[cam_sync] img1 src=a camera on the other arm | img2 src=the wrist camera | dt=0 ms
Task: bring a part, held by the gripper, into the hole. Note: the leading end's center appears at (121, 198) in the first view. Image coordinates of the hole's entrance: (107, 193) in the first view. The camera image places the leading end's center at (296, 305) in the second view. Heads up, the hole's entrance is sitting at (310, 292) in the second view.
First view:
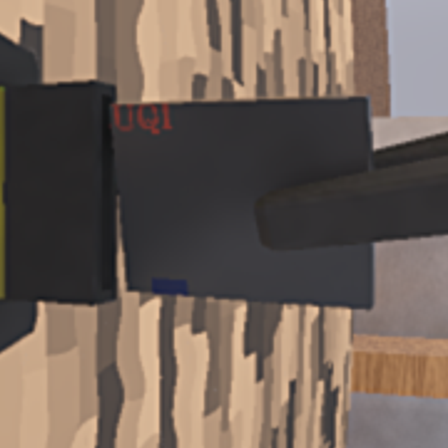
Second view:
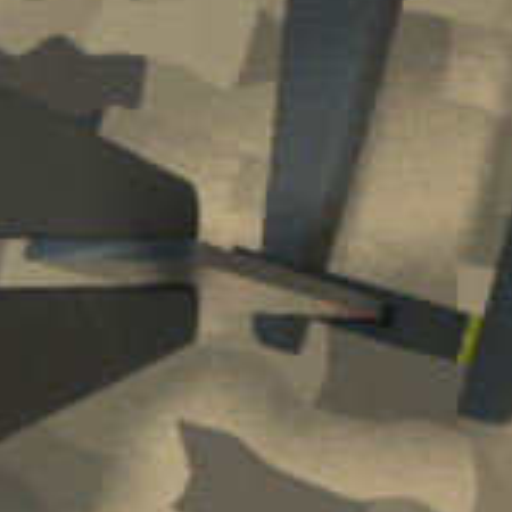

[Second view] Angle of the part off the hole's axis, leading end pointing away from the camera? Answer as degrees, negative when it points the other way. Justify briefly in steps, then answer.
Leading end at (296, 305)
30 mm back along its center line: (115, 253)
If it were straight, that would be at (117, 260)
The difference has a component of 3.5 px away from the camera
At about 7.0 px/mm, that's 3.5 / 7.0 = 0.5 mm
Its tail end leans asin(0.5 / 30) = 1° that way, so its leading end points toward the camera
So: -1

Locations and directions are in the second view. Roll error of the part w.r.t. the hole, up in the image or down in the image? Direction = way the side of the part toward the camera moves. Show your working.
Across its leading end, its midline runs from (295, 314) to (297, 297)
Matched to the hole, that would run from (294, 314) to (299, 297)
So it's rolled about 12° up in the image
So: up
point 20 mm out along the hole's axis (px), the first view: (261, 193)
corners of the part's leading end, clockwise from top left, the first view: (108, 105), (116, 102), (132, 286), (125, 291)
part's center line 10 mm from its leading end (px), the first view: (193, 200)
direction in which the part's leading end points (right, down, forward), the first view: [-0.81, -0.02, 0.58]
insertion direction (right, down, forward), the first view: [-0.83, 0.00, 0.56]
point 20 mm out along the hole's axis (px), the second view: (199, 262)
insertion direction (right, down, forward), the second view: [0.66, 0.17, 0.73]
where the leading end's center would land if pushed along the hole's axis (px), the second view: (301, 306)
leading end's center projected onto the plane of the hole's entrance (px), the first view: (114, 198)

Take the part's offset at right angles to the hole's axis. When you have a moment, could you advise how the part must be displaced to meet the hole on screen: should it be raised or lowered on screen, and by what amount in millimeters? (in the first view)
Raised, 0.7 mm

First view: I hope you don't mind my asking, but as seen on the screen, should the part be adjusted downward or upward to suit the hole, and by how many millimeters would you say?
Upward, 0.7 mm
